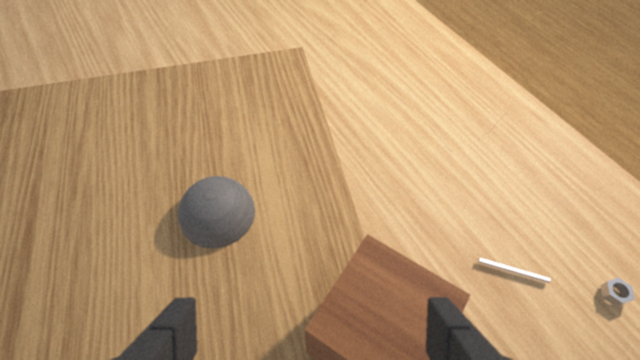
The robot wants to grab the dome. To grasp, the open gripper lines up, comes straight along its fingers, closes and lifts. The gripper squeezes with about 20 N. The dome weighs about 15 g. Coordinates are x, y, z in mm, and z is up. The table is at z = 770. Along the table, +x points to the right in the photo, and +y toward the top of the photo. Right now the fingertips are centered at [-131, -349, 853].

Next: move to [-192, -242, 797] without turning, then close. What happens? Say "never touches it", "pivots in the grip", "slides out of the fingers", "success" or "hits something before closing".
never touches it
